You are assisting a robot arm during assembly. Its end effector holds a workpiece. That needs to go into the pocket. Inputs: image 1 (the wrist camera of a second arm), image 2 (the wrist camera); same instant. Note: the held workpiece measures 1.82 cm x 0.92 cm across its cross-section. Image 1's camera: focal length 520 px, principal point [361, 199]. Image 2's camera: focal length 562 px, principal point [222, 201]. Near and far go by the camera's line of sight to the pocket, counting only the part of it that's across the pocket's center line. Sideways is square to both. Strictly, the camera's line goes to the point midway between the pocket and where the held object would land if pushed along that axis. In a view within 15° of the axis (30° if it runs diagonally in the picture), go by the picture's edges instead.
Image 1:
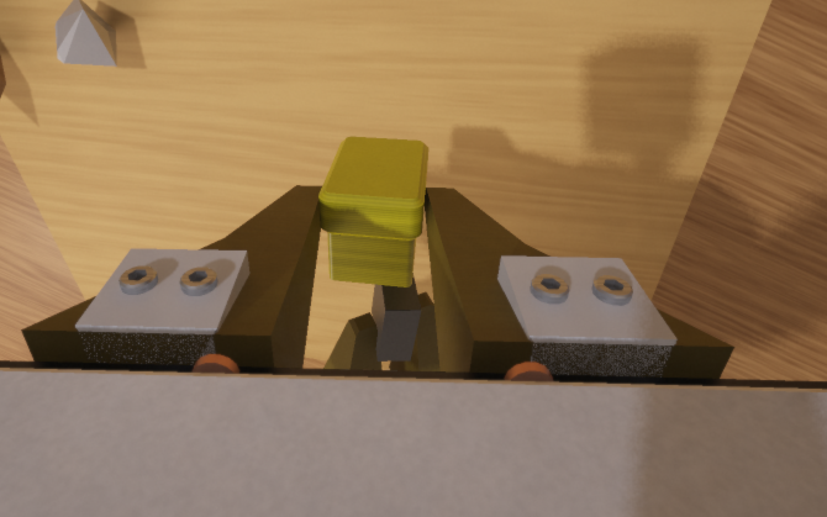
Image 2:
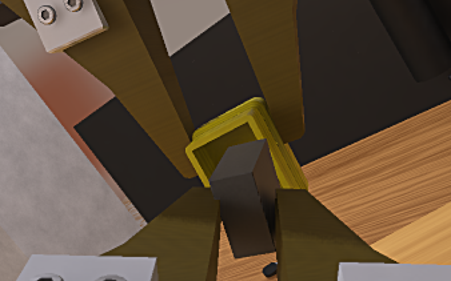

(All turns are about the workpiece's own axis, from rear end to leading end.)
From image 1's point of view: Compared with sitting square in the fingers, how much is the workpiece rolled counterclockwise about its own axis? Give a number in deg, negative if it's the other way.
-17

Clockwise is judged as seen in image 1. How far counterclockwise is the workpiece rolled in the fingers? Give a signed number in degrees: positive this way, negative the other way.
-17

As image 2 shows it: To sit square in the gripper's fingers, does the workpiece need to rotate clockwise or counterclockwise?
clockwise

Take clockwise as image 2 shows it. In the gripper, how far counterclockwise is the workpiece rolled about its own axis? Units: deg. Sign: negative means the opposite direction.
17
